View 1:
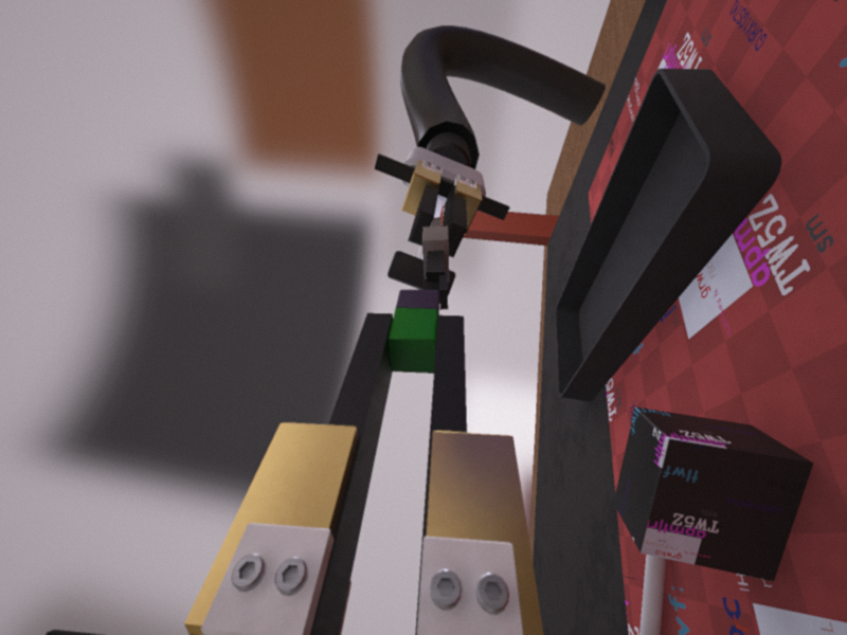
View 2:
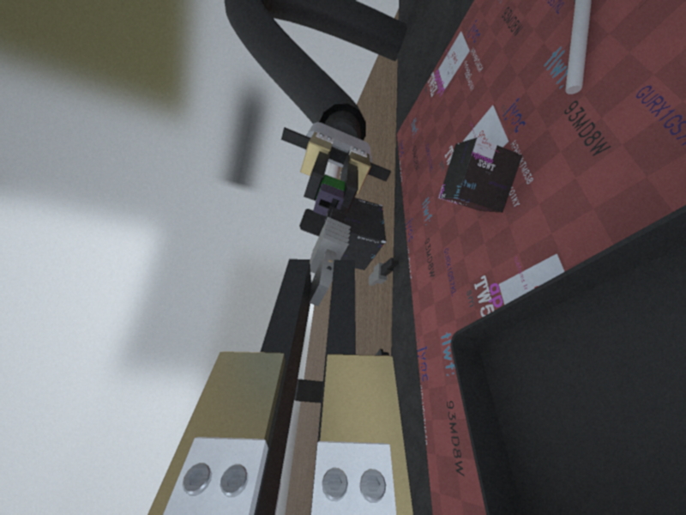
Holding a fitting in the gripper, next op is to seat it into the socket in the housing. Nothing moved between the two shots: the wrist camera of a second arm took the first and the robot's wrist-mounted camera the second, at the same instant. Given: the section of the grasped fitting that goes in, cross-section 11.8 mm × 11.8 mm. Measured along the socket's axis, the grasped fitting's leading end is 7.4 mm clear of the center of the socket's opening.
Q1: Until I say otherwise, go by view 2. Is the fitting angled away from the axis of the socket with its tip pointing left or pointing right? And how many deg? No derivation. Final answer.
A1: 2.2° right
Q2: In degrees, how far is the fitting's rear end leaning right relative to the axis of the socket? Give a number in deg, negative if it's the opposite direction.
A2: -2.2
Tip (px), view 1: (435, 300)
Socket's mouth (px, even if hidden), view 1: (419, 306)
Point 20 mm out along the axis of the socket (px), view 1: (423, 283)
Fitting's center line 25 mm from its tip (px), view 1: (435, 272)
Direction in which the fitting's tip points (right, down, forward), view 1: [-0.04, 0.61, -0.79]
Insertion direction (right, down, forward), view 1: [-0.08, 0.60, -0.80]
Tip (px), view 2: (336, 211)
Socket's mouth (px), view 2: (328, 205)
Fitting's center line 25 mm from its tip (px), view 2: (332, 229)
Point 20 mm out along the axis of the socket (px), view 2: (325, 218)
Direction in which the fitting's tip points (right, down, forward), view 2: [0.08, -0.59, 0.80]
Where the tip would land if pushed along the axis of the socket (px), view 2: (337, 206)
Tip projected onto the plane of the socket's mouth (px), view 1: (434, 309)
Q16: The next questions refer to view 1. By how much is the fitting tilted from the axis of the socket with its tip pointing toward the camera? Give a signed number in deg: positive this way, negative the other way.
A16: -0.8
